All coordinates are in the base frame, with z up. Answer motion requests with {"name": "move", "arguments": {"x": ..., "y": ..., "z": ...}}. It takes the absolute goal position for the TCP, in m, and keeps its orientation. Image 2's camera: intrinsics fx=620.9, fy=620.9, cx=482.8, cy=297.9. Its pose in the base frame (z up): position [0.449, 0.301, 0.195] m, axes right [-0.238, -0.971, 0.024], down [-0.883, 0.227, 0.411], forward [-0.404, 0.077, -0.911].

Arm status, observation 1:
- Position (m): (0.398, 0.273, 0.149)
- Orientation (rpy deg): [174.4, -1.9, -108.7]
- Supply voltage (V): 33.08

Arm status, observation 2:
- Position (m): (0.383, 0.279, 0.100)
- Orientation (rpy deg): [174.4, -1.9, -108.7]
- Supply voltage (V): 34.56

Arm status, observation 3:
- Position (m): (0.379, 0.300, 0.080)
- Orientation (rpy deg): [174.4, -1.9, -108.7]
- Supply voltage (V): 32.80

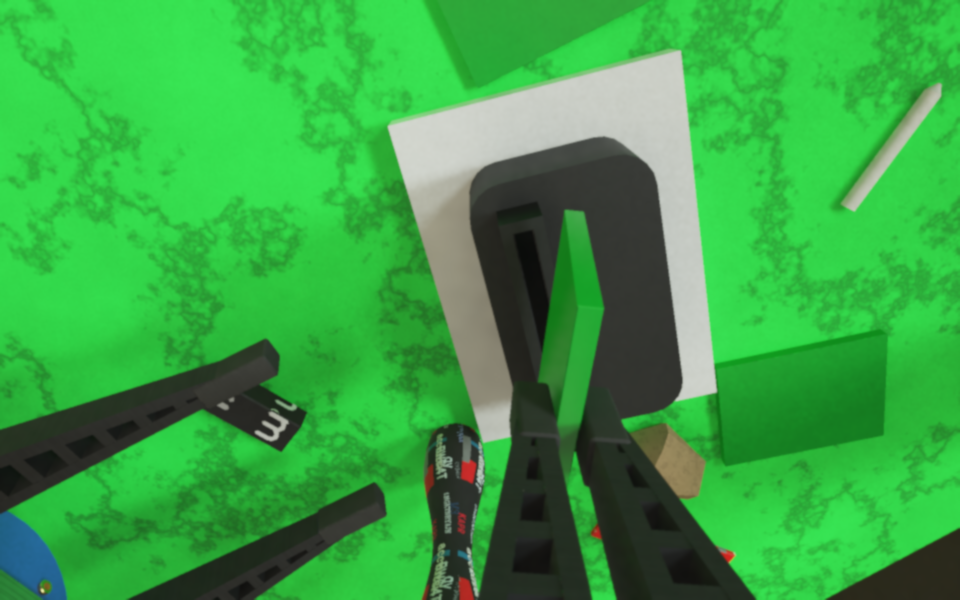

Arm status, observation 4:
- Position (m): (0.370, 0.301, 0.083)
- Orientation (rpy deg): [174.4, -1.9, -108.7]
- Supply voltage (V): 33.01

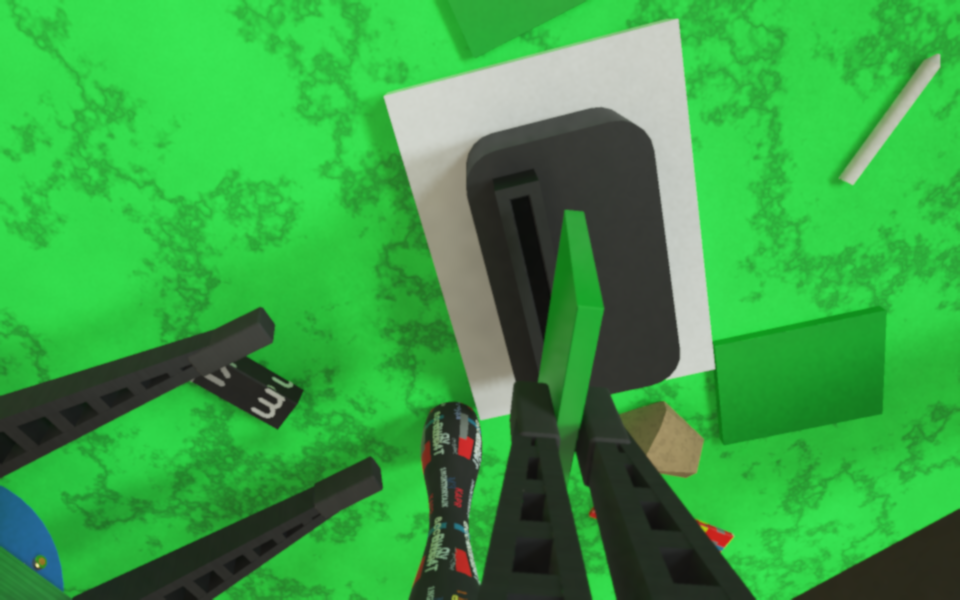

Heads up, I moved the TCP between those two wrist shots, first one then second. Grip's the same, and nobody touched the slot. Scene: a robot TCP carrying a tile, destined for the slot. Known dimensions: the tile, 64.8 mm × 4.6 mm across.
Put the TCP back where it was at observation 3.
{"name": "move", "arguments": {"x": 0.379, "y": 0.300, "z": 0.080}}
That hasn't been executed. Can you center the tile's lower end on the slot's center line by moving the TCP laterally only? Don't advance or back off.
{"name": "move", "arguments": {"x": 0.370, "y": 0.303, "z": 0.083}}
